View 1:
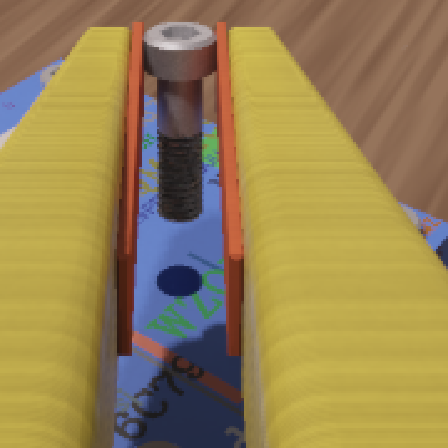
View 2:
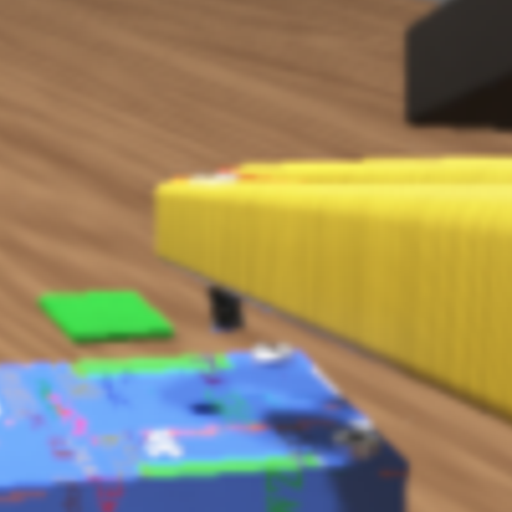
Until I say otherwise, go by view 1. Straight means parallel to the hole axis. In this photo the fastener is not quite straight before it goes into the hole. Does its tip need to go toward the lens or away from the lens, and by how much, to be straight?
Away from the lens, 9°

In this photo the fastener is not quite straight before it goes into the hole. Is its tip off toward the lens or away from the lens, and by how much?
Toward the lens, 9°

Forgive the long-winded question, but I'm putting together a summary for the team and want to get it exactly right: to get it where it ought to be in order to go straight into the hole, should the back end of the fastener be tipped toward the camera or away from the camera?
Toward

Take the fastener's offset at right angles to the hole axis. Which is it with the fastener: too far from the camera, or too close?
Too close to the camera, 3.7 mm.

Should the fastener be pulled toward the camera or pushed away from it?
pushed
